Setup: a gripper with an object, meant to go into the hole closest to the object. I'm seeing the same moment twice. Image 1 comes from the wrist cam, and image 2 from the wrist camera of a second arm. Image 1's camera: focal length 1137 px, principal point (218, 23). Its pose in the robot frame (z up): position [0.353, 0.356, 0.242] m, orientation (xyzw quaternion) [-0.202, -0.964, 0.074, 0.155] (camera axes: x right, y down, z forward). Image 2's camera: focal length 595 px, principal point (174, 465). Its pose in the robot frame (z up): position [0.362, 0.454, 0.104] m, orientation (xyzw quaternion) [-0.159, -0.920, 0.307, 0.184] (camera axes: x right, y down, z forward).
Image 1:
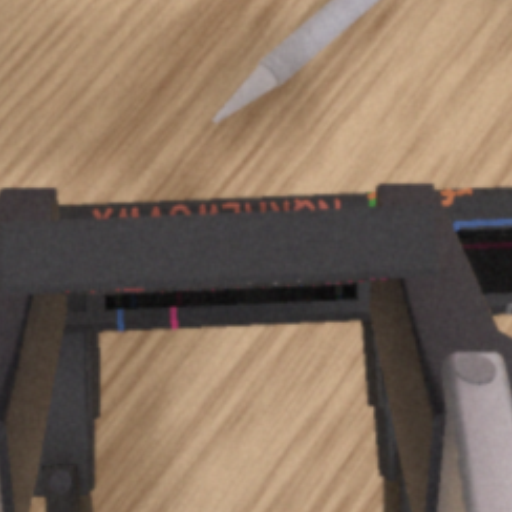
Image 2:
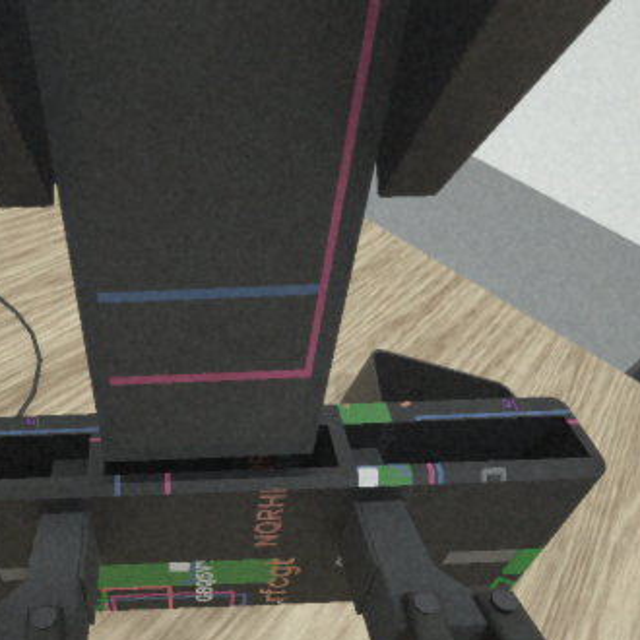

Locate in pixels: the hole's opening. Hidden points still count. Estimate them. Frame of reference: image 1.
(230, 272)
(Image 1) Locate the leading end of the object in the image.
(217, 271)
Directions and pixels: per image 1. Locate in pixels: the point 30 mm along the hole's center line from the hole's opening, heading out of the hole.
(232, 269)
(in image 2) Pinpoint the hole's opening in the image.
(219, 449)
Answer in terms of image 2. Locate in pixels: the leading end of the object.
(207, 447)
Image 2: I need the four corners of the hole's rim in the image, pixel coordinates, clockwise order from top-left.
(105, 432), (327, 424), (339, 466), (103, 475)
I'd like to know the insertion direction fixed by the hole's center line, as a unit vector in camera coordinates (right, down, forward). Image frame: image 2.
[0.02, 0.66, 0.75]
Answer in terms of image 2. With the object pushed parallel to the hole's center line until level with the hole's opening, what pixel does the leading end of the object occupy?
(207, 448)
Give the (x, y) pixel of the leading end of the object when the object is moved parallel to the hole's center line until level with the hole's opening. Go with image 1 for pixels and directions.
(217, 271)
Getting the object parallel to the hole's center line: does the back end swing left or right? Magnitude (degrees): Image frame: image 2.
0°
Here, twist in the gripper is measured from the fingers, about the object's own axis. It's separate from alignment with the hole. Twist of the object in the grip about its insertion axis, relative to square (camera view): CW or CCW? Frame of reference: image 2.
CCW
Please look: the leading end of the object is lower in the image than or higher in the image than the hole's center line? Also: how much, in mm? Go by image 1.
0.2 mm higher
